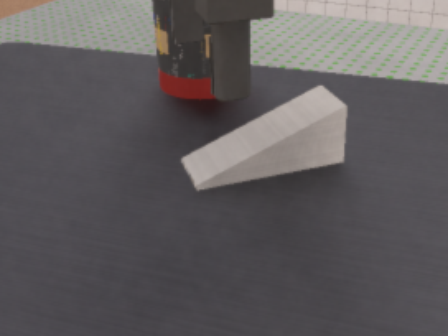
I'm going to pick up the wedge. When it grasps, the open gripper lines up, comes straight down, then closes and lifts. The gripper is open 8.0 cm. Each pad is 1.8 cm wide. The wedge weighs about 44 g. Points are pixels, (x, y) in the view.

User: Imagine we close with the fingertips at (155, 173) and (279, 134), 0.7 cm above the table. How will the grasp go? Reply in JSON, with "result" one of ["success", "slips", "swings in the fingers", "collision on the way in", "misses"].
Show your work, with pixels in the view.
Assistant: Way in: a finger hits the wedge at (300, 96).
Answer: {"result": "collision on the way in"}
